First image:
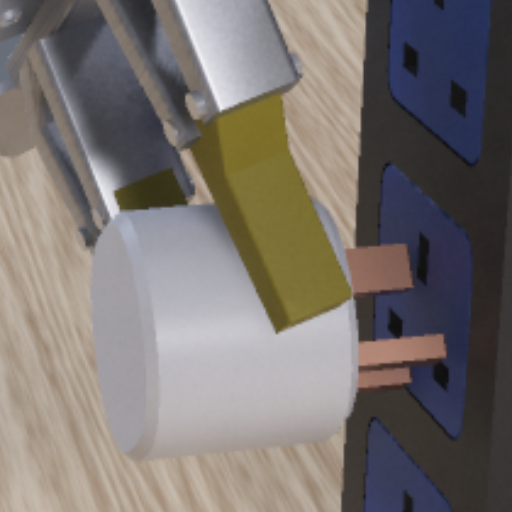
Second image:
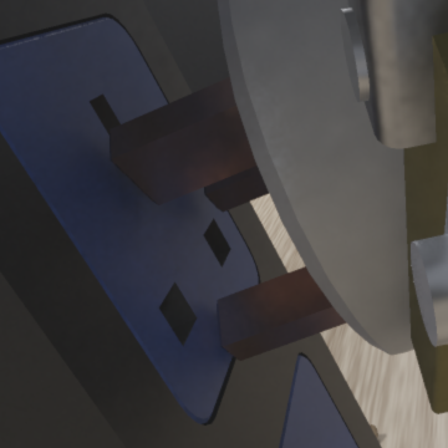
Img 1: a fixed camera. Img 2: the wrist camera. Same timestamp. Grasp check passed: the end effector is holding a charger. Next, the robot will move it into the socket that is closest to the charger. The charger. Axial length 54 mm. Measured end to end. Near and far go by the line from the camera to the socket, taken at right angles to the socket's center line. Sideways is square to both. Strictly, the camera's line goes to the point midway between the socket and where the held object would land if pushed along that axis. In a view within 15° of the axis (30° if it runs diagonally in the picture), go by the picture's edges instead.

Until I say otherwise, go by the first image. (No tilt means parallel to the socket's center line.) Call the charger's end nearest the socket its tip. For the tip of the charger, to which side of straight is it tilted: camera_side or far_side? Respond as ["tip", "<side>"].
["tip", "camera_side"]
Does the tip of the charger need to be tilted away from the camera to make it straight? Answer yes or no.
yes
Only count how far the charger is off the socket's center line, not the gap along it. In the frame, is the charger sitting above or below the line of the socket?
Below
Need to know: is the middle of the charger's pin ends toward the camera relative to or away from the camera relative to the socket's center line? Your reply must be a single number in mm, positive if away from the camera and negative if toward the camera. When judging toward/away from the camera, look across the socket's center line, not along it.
1
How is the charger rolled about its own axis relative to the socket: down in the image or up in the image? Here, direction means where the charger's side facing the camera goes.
Up
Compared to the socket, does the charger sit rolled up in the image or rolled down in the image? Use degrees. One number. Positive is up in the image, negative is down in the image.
35
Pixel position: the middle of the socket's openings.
(420, 298)
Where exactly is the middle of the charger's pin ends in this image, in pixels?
(415, 309)
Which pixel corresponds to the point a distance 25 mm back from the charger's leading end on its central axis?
(277, 323)
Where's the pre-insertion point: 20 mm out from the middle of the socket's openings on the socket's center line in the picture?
(312, 309)
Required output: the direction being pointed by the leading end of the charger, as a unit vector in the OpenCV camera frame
[0.98, -0.10, 0.17]
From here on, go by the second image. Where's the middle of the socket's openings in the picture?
(156, 199)
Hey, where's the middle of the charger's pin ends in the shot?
(172, 211)
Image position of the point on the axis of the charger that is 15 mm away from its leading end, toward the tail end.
(294, 161)
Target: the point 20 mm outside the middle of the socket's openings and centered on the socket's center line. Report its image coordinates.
(321, 124)
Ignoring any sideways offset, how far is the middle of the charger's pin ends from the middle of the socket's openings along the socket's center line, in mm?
1 mm
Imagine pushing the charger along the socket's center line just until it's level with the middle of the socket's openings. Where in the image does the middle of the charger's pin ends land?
(165, 214)
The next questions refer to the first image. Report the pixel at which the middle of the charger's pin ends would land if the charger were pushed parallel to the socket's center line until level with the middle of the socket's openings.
(420, 308)
